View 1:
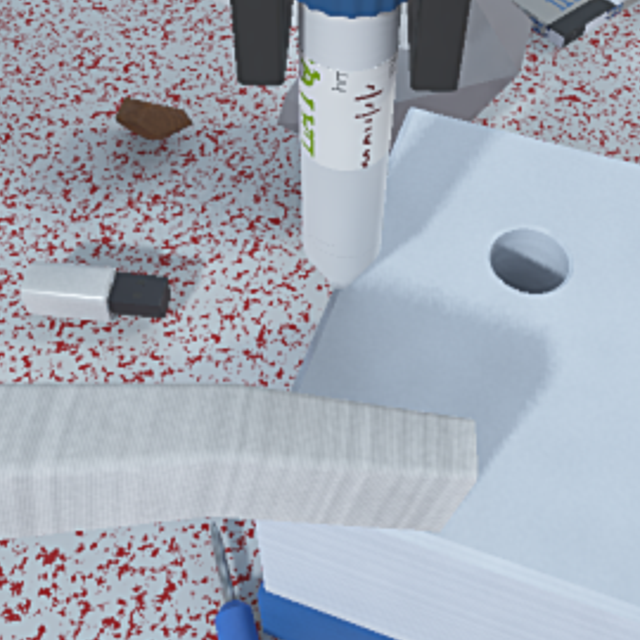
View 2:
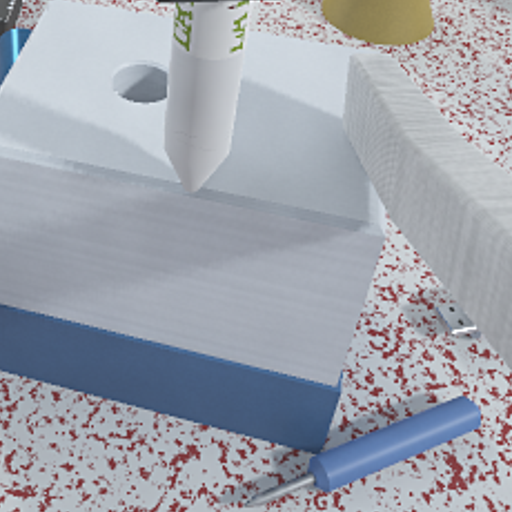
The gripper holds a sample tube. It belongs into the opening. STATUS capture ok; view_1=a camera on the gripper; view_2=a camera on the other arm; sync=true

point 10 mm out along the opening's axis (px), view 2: (145, 40)
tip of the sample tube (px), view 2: (190, 186)
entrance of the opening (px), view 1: (529, 258)
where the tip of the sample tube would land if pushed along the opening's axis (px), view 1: (340, 282)
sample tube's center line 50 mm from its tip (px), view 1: (349, 15)
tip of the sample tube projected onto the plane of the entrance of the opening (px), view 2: (190, 187)
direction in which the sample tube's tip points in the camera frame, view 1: [-0.03, 0.67, 0.74]
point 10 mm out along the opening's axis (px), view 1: (542, 217)
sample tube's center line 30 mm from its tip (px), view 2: (208, 44)
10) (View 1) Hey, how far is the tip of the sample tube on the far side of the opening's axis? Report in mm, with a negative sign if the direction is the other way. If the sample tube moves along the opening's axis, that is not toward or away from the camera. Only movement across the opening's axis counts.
-10.9
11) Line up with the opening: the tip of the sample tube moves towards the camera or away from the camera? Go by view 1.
away
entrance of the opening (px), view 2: (143, 81)
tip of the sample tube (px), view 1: (340, 282)
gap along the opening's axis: 0.2 mm
